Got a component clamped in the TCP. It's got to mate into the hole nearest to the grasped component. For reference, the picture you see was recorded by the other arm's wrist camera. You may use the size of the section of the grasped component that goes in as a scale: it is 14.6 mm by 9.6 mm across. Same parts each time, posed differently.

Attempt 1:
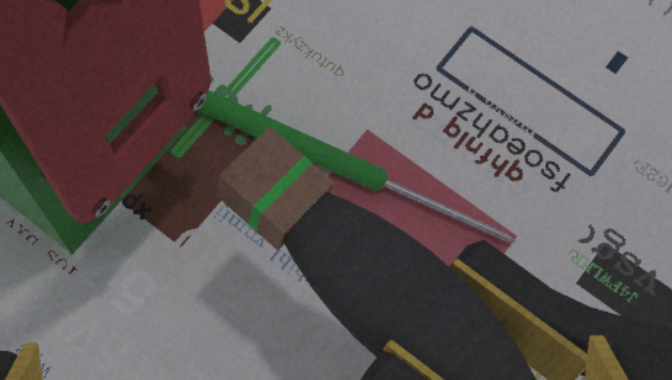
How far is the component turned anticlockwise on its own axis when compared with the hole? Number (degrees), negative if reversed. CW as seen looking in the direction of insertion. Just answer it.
-7
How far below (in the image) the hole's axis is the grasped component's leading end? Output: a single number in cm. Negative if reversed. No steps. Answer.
-0.53
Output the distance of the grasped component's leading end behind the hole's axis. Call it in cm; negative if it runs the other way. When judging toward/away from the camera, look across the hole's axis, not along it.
0.53
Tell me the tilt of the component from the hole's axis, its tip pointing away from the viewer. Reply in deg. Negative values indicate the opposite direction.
-3
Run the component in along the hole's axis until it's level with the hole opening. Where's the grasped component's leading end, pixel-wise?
(164, 101)

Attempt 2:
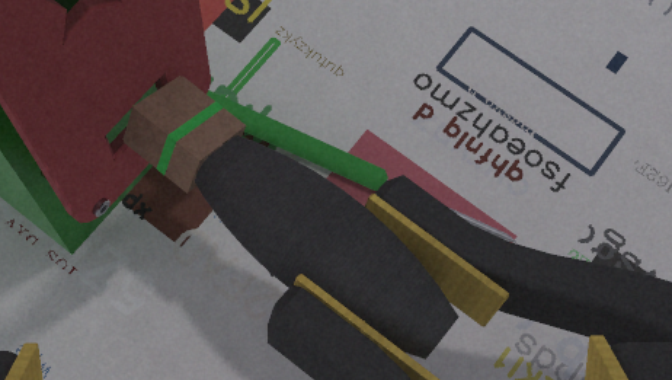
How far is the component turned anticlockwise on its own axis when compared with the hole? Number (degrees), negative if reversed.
-28
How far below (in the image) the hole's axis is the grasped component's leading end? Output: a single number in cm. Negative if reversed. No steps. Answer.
-0.30
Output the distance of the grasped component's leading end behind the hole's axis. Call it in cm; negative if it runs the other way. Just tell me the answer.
0.09
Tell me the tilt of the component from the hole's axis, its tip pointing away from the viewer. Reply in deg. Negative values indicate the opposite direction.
-1
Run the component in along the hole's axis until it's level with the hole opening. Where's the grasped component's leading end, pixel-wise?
(150, 106)

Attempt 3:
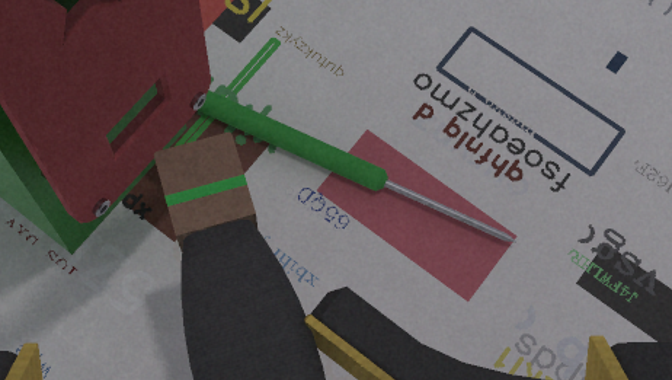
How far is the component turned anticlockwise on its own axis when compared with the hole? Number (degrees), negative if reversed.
0
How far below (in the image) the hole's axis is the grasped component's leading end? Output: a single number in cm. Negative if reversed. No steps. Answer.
-0.11
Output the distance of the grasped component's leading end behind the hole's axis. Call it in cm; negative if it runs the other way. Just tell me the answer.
-0.51
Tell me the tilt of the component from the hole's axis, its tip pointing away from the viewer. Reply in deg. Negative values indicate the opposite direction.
12
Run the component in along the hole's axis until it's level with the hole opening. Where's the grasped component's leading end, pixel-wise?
(134, 106)

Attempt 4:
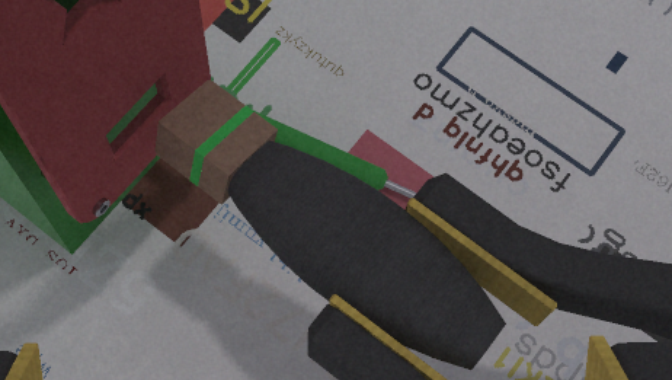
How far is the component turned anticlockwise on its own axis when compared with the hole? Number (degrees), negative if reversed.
-17
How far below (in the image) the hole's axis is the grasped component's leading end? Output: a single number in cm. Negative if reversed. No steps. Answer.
-0.51
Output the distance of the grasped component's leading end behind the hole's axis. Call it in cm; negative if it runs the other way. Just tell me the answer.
-0.34
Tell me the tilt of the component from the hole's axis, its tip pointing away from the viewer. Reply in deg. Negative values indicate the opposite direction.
0
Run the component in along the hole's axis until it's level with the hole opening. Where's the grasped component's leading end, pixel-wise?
(150, 92)

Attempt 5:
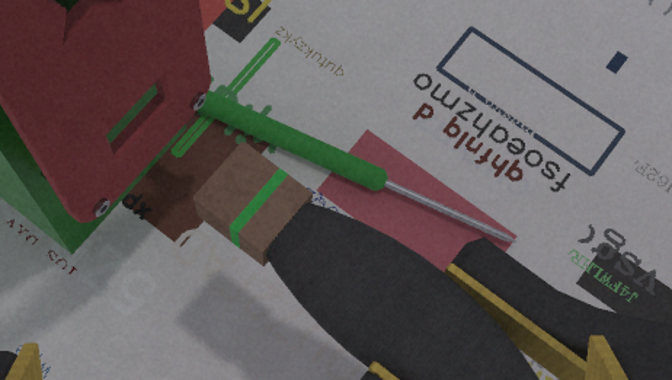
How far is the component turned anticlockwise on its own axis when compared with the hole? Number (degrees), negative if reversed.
0
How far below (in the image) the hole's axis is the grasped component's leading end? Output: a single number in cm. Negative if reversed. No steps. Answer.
0.00
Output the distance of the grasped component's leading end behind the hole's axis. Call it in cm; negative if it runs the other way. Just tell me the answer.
0.00
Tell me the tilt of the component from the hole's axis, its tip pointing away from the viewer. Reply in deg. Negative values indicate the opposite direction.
0
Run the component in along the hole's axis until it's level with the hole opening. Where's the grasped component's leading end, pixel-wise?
(139, 117)

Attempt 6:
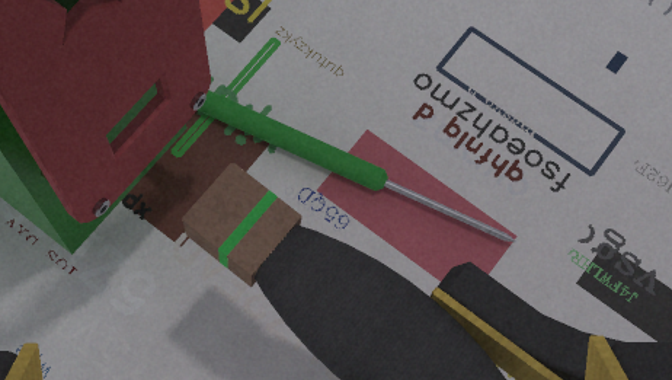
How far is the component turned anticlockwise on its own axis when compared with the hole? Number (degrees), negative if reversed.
0
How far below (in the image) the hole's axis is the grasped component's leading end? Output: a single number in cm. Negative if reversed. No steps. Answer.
0.43
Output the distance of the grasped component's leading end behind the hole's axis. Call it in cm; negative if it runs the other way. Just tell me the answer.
-0.04
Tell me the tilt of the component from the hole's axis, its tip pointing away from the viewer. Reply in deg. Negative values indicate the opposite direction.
-3
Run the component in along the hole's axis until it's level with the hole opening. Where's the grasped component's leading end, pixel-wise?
(125, 134)

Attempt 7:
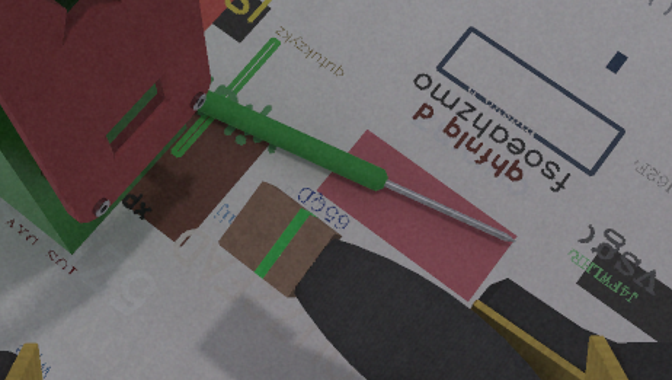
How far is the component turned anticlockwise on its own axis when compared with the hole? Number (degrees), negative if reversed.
19
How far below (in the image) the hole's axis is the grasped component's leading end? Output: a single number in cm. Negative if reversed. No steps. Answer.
0.22
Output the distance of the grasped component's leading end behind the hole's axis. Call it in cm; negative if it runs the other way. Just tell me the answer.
0.16
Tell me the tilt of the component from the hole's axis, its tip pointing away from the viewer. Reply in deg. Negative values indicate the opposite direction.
0
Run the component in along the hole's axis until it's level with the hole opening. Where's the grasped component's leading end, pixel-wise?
(135, 128)
